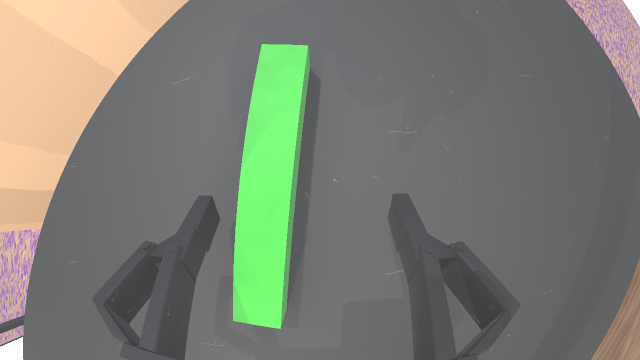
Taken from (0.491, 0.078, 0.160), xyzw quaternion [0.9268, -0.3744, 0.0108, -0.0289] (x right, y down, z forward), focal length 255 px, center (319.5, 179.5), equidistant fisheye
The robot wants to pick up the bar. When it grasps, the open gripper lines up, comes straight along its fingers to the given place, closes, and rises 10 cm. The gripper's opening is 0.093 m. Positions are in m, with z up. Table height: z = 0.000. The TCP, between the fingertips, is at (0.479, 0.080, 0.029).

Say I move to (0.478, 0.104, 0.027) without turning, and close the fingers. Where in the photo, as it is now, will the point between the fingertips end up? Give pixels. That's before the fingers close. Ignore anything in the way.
(269, 176)

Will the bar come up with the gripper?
Yes.

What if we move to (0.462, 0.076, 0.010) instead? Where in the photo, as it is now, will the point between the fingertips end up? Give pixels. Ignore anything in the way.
(286, 231)
